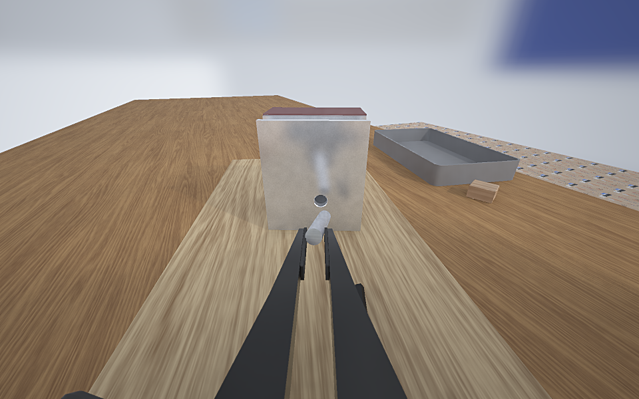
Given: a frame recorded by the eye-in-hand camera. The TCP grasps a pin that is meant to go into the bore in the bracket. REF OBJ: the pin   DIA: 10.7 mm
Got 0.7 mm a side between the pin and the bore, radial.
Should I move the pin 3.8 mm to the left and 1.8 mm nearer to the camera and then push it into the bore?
Not yet. Swing the pin's back end 7° to the right and 19° further from the camera, pivoting on its leading end. Then make that move, and guide it straight in.

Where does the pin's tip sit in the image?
(324, 216)

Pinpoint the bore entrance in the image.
(320, 201)

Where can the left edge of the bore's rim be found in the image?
(314, 200)

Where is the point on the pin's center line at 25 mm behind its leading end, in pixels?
(320, 223)

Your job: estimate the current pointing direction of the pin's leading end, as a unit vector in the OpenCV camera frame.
[0.13, -0.14, 0.98]

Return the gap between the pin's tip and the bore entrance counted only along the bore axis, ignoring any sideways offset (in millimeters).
25.1

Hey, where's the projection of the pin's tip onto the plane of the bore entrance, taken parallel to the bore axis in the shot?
(324, 202)
